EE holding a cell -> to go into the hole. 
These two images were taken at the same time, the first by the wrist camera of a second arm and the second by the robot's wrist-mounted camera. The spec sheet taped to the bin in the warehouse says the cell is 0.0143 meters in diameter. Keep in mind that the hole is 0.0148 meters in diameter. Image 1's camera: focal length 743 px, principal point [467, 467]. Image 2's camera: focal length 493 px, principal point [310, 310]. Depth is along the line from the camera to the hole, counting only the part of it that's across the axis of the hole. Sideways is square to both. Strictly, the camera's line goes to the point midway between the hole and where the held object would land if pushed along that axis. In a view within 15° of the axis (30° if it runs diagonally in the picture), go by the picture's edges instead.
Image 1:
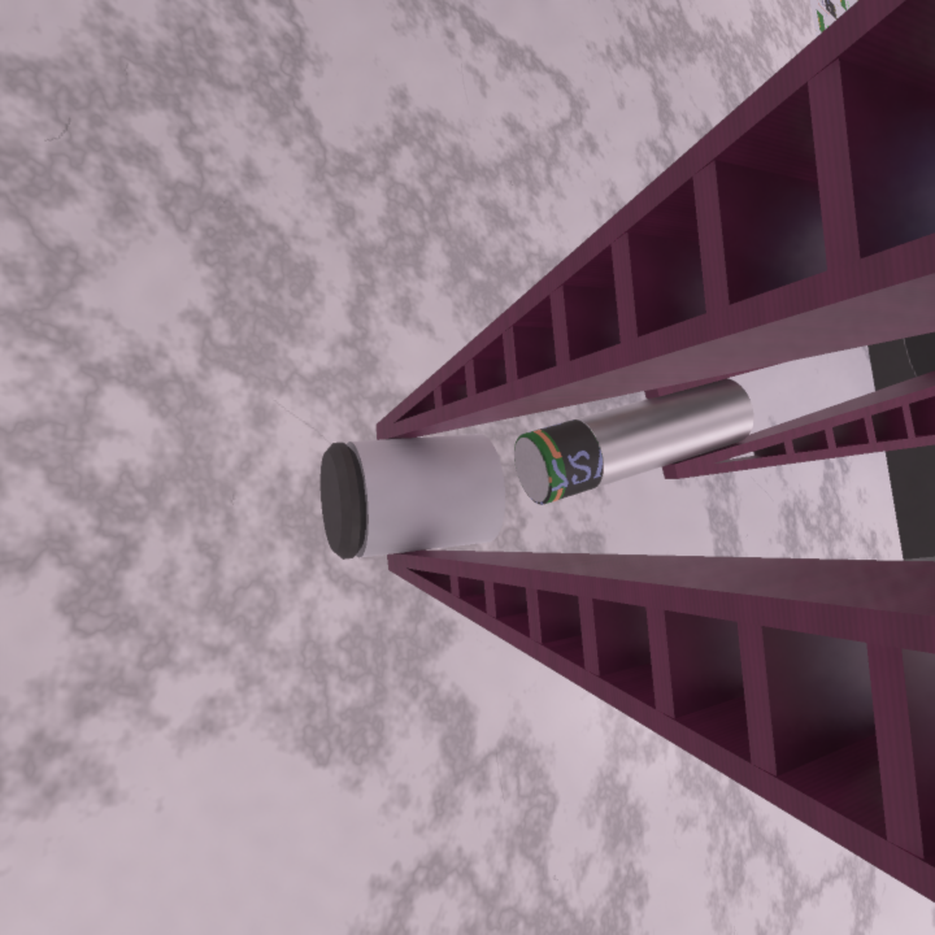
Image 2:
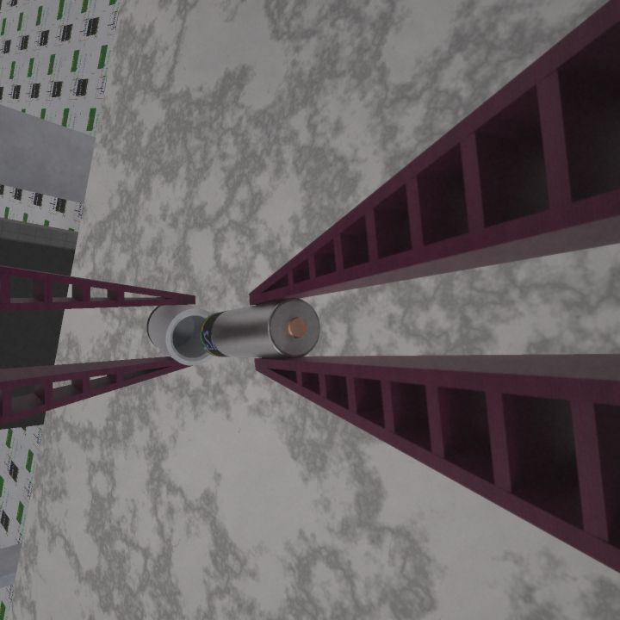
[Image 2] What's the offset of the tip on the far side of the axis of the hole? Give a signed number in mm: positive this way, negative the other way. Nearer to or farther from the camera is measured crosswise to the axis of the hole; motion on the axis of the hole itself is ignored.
2.8
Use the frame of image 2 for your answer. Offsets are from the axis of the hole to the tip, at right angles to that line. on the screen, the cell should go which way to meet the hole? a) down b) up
a
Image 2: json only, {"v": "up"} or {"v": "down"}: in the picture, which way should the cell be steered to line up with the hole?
{"v": "down"}
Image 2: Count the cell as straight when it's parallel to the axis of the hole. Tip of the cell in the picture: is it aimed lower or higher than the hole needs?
lower
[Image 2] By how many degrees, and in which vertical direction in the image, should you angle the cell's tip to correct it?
10° up
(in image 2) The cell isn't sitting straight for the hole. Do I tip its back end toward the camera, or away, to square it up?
Away
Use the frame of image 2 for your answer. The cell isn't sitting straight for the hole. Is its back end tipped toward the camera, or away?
Toward
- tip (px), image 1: [530, 469]
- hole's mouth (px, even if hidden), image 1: [482, 488]
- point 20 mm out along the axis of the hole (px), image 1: [578, 479]
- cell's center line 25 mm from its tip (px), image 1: [636, 438]
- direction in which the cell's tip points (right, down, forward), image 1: [-0.90, 0.26, -0.36]
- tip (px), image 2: [220, 334]
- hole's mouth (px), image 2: [194, 337]
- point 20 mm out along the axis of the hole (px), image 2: [215, 347]
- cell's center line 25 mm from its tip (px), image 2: [252, 331]
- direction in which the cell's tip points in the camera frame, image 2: [-0.51, 0.07, 0.86]
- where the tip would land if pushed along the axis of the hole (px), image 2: [207, 329]
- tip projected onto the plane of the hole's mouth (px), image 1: [472, 474]
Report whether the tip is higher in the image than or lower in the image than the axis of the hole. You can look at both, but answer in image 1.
higher
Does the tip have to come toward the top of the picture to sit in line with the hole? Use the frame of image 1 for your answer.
no
